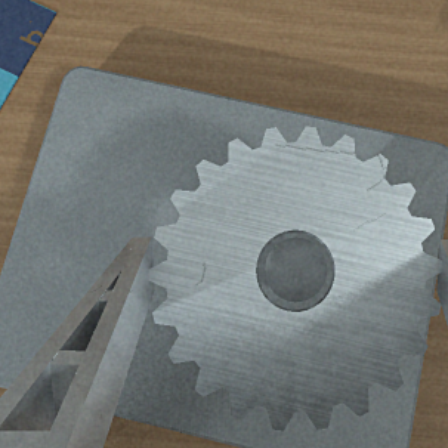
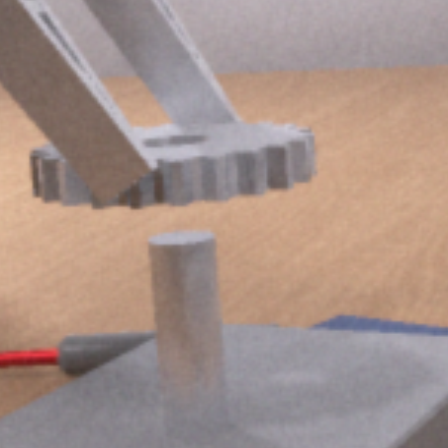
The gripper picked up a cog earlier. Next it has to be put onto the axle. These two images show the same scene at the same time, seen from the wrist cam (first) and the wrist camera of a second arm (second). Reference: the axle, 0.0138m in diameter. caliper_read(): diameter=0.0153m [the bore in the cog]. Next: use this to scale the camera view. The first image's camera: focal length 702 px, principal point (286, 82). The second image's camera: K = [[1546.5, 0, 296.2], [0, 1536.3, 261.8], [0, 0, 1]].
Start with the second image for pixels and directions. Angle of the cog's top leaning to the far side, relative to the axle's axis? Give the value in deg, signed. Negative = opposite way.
0
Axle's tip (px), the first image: (296, 269)
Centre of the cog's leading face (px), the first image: (295, 270)
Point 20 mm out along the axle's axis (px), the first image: (296, 268)
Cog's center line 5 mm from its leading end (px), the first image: (295, 270)
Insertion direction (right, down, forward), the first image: [0.01, 0.26, 0.96]
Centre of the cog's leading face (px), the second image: (175, 182)
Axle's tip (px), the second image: (181, 237)
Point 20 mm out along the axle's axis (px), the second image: (173, 140)
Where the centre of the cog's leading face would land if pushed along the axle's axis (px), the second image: (180, 237)
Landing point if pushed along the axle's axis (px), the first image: (295, 270)
